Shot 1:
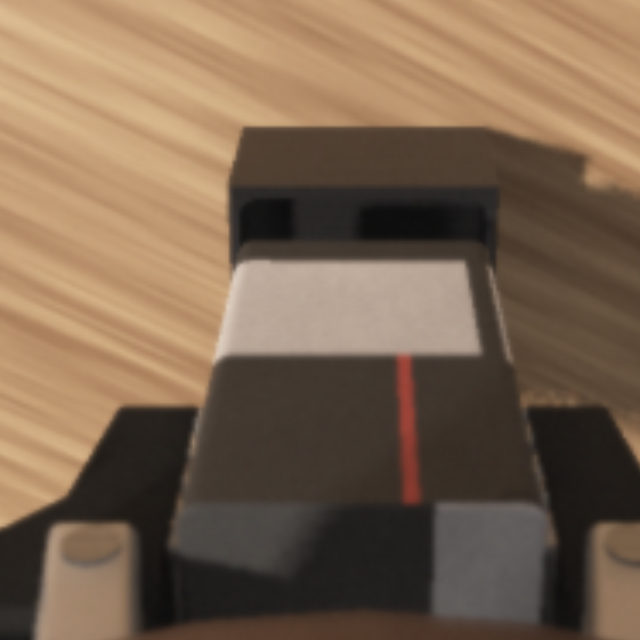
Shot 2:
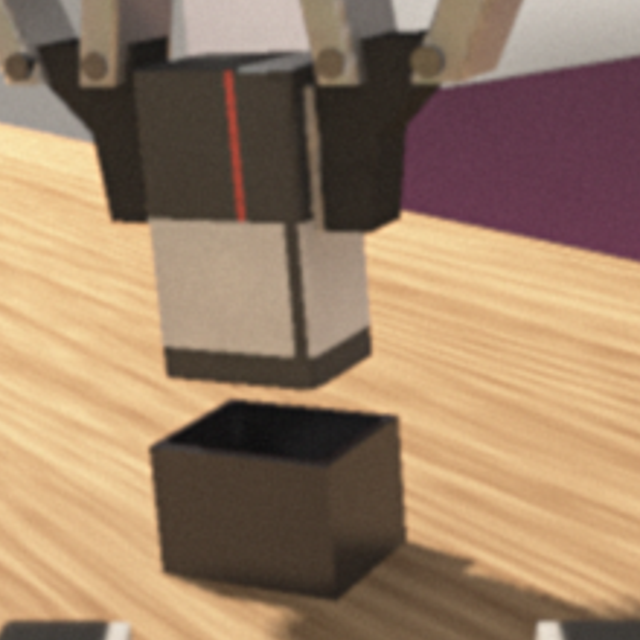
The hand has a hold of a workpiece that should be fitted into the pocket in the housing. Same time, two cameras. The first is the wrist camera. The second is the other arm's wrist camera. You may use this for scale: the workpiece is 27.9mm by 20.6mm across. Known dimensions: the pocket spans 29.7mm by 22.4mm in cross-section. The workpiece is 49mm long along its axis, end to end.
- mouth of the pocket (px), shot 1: x=363, y=282
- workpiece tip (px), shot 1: x=363, y=322
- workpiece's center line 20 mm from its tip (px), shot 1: x=363, y=417
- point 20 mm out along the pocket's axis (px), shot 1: x=363, y=364
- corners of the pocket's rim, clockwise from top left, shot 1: x=238, y=197, x=488, y=197, x=481, y=363, x=244, y=363
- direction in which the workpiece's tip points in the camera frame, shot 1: [0.00, -0.36, 0.93]
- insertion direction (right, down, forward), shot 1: [0.00, -0.36, 0.93]
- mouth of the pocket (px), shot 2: x=274, y=429
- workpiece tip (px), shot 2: x=270, y=366
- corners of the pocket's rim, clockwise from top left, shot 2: x=159, y=442, x=233, y=399, x=387, y=415, x=322, y=462
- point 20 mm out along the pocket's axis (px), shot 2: x=264, y=309
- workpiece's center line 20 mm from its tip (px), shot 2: x=259, y=244
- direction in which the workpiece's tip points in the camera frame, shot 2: [0.07, 0.96, 0.26]
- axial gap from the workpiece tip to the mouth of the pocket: 11 mm
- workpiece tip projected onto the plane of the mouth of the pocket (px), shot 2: x=275, y=428
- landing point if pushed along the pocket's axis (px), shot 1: x=363, y=282
